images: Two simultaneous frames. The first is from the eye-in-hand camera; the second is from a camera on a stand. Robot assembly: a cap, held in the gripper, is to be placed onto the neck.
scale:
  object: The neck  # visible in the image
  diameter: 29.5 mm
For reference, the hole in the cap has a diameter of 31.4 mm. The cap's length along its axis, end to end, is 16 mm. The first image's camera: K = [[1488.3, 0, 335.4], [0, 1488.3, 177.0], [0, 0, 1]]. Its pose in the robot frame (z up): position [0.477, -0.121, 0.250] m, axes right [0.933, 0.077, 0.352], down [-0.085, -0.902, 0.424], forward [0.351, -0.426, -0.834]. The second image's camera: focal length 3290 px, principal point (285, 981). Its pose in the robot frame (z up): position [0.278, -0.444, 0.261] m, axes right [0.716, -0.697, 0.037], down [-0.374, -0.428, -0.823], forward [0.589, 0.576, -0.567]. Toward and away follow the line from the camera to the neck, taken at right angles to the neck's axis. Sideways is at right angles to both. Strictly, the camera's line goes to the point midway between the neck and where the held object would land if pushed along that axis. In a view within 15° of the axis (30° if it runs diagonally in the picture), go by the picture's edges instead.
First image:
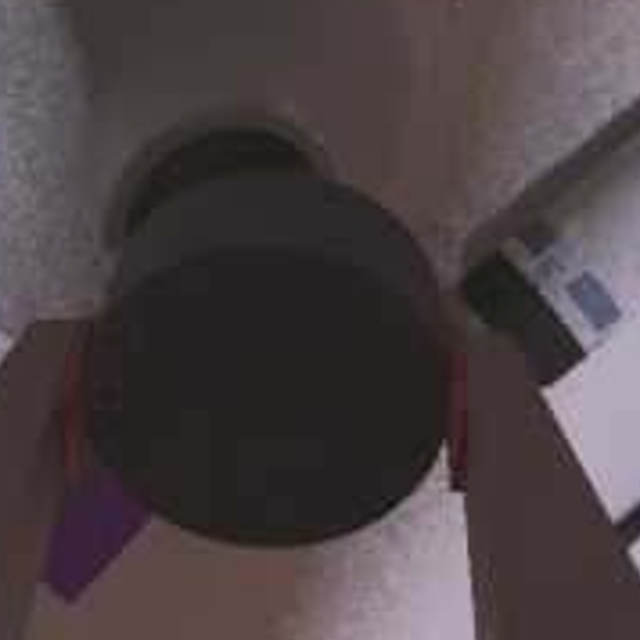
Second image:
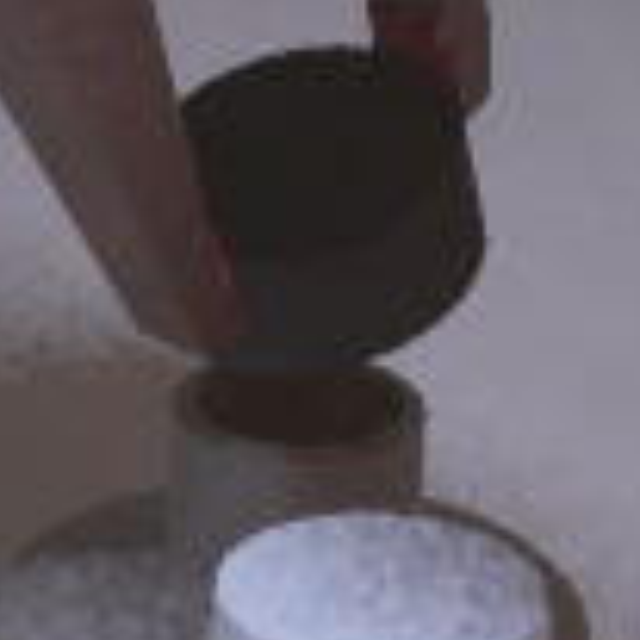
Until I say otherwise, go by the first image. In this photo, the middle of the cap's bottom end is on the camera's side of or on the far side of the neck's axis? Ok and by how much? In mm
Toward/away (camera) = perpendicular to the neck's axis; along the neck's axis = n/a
far side, 2.7 mm
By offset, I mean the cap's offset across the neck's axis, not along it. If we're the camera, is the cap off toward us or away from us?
away from us
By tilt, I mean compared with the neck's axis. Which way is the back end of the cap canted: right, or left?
It's canted left.
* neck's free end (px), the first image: (227, 222)
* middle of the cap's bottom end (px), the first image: (275, 318)
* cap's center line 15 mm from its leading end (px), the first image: (266, 400)
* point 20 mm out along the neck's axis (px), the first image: (282, 308)
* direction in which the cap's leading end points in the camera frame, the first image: [0.02, -0.45, 0.89]
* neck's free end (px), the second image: (299, 400)
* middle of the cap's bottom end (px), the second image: (325, 265)
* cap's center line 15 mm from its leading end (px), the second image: (297, 156)
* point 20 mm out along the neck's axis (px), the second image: (306, 234)
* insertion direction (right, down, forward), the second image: [-0.04, 0.82, 0.57]
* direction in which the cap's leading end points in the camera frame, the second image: [0.21, 0.61, 0.76]
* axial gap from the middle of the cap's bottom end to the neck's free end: 17.2 mm
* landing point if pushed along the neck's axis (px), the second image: (318, 408)
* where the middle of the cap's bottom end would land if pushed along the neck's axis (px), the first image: (228, 244)
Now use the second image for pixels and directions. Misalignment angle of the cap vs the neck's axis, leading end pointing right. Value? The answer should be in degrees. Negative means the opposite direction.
+14
